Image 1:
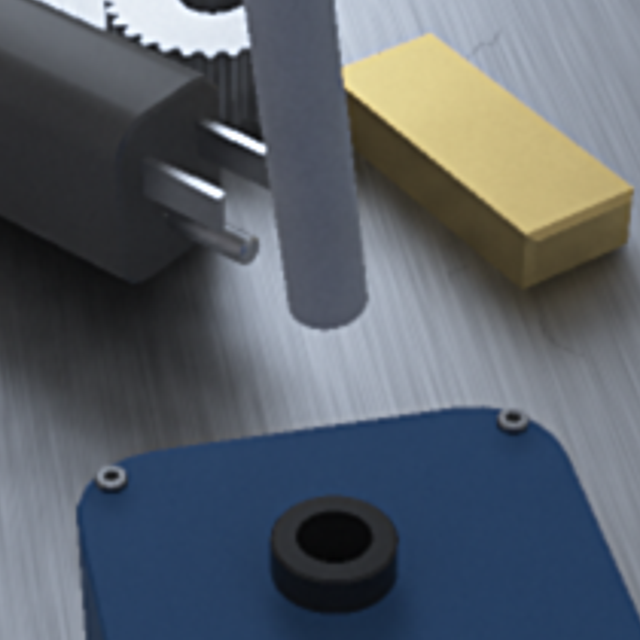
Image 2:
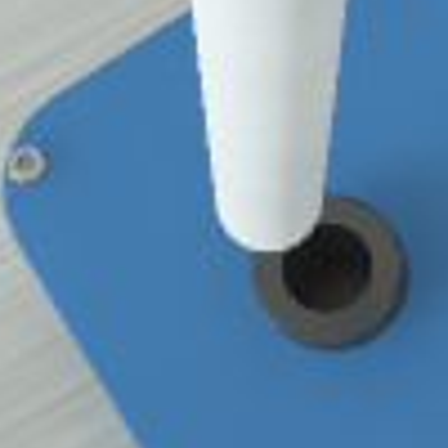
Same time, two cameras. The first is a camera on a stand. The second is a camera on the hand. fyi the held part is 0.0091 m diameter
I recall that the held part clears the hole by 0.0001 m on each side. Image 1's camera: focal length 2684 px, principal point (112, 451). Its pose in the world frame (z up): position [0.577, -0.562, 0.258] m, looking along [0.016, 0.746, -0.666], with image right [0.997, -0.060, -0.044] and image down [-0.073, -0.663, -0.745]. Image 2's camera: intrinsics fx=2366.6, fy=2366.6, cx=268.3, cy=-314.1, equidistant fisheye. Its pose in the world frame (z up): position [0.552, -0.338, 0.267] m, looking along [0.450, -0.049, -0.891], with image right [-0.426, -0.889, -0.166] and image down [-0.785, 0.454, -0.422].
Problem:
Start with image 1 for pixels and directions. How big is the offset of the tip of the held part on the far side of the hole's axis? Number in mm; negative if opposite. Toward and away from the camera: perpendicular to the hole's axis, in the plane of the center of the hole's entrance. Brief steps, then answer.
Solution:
Image 1: leading end at (327, 300), hole at (334, 536)
Image 2: leading end at (268, 199), hole at (326, 267)
Let g be the gap along the axis, d the offset away from image 1's camera, and s the offset to the right in image 1
s ≈ -1.1 mm
In image 1 it looks 26.4 mm out along the axis: 0.72 g + 0.69 d = 26.4
In image 2 it looks -0.5 mm across the axis (right is positive): -0.95 d + 0.3 s = -0.5
Solving: g = 36.5 mm, d = 0.2 mm
Answer: +0.2
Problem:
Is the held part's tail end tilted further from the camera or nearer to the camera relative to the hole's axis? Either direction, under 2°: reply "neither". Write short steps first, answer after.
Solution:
If it were straight, the held part would be seen about 51° from end-on
It's seen about 43° from end-on
Its tail end leans 51 - 43 = 8° nearer to the camera, so its leading end points further from the camera
Answer: Nearer
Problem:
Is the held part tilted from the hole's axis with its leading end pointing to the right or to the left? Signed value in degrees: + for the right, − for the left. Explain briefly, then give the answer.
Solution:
Leading end at (327, 300)
30 mm back along its center line: (302, 102)
If it were straight, that would be at (330, 75)
The difference has a component of 28.0 px to the left
At about 9.64 px/mm, that's 28.0 / 9.64 = 2.9 mm
Its tail end leans asin(2.9 / 30) = 6° that way, so its leading end points to the right
Answer: +6
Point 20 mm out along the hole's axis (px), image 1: (336, 411)
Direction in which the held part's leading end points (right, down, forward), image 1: [0.15, 0.64, 0.75]
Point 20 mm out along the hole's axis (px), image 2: (296, 226)
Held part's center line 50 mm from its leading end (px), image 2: (268, 66)
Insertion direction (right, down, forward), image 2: [0.17, 0.42, 0.89]
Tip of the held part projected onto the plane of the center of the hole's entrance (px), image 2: (328, 278)
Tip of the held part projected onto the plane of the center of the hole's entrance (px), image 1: (325, 535)
